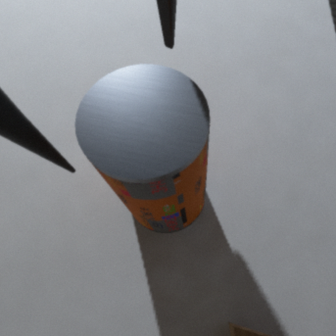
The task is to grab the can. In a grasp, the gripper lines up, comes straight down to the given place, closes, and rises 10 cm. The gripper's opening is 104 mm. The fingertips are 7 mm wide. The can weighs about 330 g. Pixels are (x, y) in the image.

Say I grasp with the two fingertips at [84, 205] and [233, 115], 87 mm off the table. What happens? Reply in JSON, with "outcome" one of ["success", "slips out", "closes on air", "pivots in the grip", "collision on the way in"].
{"outcome": "success"}
